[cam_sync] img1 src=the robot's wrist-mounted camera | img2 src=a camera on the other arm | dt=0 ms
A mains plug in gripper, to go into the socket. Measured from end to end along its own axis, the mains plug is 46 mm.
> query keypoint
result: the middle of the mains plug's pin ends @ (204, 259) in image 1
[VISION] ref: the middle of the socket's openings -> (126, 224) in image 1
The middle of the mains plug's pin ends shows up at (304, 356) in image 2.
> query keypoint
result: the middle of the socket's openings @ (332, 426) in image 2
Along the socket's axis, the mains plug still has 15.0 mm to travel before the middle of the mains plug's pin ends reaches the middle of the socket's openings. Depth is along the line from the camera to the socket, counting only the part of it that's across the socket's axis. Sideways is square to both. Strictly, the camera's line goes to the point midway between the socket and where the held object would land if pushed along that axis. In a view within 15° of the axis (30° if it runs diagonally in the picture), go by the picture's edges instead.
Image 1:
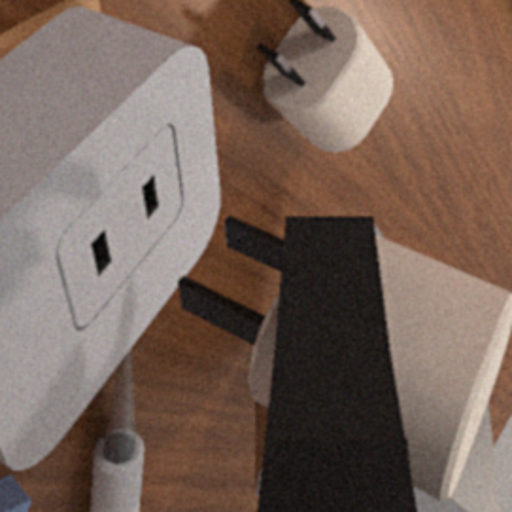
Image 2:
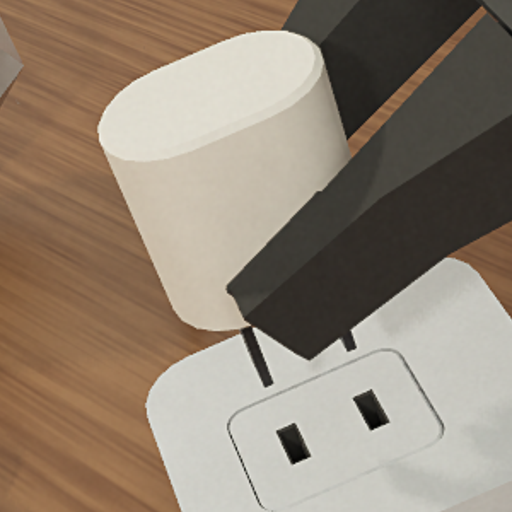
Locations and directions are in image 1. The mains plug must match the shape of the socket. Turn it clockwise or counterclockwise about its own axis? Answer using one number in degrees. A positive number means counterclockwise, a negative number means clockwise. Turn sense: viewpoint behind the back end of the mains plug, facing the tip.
0
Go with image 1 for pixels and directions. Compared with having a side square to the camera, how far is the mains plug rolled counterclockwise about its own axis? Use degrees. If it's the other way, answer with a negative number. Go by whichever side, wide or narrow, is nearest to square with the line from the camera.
-30
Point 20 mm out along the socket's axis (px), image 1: (230, 273)
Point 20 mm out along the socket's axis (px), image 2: (297, 331)
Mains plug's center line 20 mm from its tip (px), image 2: (266, 250)
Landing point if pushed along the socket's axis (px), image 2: (330, 427)
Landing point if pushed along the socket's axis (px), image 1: (127, 223)
